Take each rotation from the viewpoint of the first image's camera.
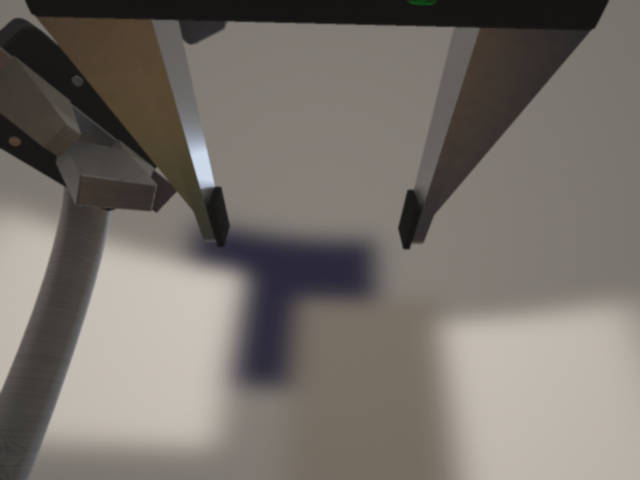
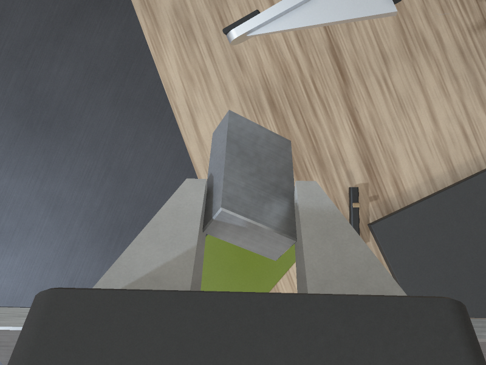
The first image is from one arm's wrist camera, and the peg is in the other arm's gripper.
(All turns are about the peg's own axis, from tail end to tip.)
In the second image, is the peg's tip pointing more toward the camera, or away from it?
Away

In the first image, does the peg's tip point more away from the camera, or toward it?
Toward

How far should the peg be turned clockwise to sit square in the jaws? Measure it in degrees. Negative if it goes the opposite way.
30.5

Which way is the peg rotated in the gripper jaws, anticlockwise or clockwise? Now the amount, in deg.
Anticlockwise, 30.5 degrees
